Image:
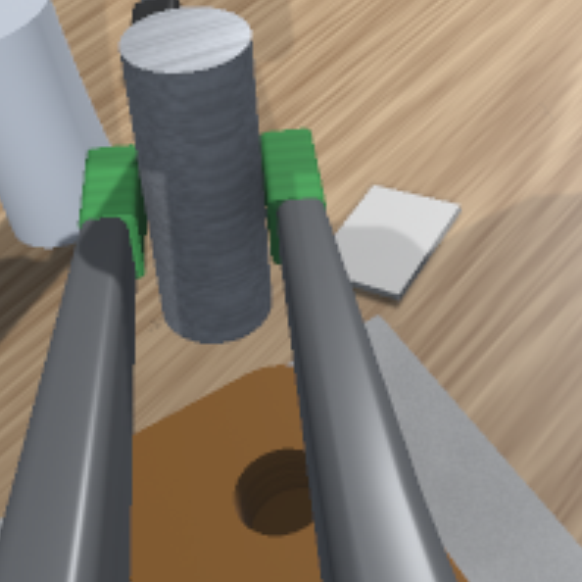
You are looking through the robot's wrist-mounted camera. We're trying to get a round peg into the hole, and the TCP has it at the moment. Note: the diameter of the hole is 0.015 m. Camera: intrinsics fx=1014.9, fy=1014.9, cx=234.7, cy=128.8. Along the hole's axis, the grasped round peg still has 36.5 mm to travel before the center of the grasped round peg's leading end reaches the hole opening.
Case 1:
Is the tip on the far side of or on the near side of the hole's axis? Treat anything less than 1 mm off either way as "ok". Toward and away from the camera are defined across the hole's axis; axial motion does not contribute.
Far side

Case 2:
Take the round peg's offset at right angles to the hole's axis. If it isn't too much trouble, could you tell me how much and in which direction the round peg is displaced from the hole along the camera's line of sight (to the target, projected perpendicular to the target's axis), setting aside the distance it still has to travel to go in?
3.8 mm away from the camera
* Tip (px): (217, 303)
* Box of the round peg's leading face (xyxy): [162, 265, 272, 343]
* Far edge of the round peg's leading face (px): (204, 267)
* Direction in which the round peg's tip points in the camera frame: [0.08, 0.82, 0.56]
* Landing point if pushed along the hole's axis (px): (279, 468)
